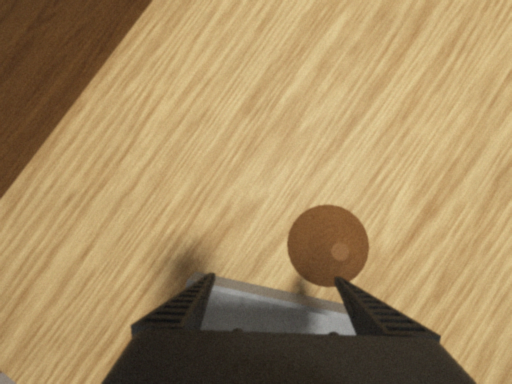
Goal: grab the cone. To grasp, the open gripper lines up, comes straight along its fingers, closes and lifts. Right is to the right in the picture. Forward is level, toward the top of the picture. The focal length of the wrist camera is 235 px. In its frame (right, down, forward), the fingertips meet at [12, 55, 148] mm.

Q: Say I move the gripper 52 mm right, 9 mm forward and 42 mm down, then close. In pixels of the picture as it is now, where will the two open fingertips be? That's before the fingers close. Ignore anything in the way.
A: [288, 251] and [381, 253]

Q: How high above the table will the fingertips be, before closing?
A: 21 mm

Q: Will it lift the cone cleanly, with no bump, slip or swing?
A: No

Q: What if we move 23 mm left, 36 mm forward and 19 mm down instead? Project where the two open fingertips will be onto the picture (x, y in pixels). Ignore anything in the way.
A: [189, 218] and [292, 221]

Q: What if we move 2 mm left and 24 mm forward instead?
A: [212, 238] and [329, 242]

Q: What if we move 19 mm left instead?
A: [185, 276] and [303, 279]
